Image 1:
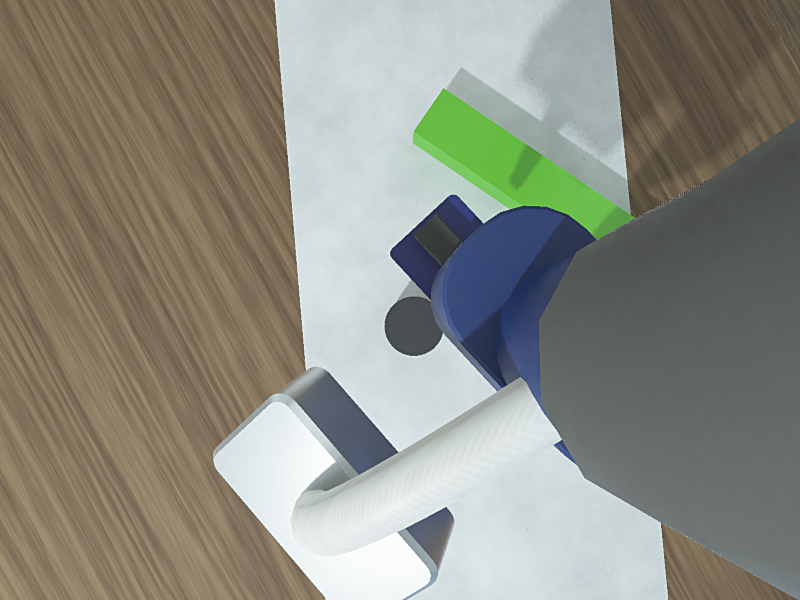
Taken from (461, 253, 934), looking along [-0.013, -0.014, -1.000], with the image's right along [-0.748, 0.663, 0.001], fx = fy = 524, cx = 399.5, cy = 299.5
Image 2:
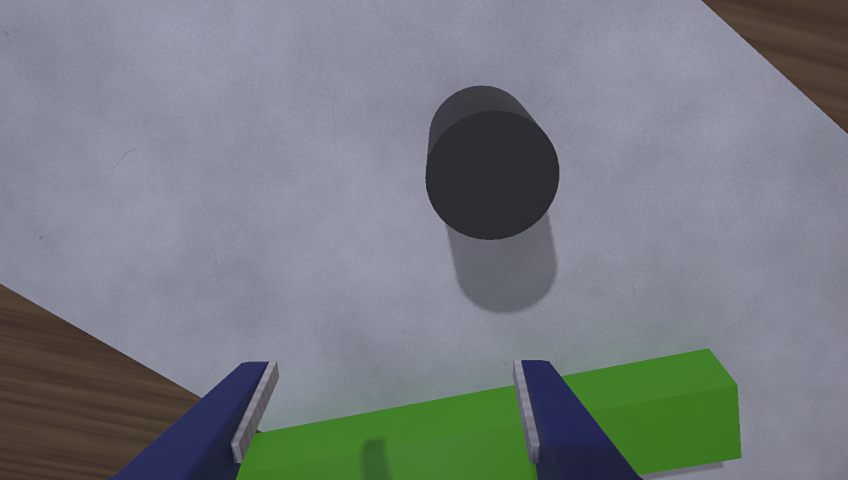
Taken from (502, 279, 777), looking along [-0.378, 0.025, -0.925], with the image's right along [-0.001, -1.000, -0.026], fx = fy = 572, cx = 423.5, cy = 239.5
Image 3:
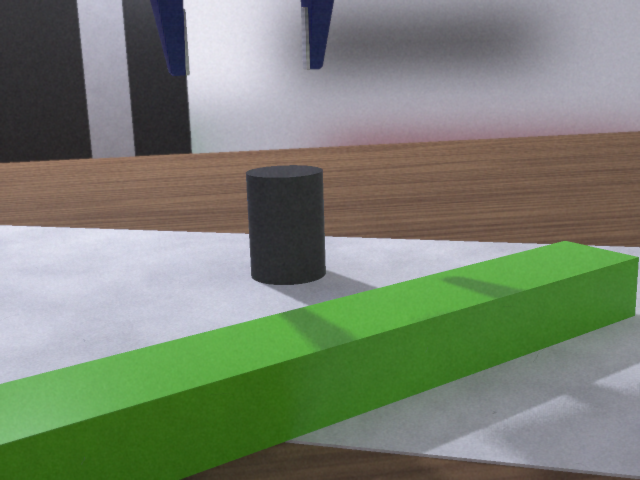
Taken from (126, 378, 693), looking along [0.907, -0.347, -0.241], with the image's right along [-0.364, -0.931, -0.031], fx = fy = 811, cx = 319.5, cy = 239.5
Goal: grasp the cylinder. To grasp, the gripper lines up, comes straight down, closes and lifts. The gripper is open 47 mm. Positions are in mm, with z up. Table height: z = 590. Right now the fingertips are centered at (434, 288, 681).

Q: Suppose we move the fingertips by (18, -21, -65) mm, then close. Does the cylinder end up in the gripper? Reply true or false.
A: true

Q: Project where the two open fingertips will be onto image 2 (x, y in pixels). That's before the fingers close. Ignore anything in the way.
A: (401, 189) and (562, 187)

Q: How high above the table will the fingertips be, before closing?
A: 26 mm
